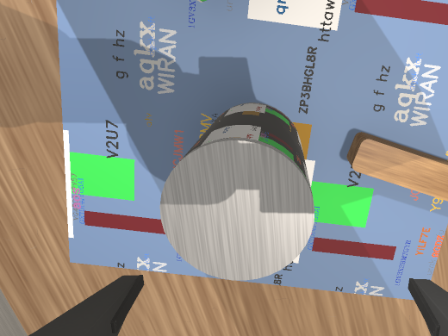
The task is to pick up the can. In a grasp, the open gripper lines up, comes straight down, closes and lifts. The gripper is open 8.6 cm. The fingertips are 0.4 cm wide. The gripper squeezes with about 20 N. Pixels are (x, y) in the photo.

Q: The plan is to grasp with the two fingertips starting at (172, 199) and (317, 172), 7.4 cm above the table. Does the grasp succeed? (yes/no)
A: yes
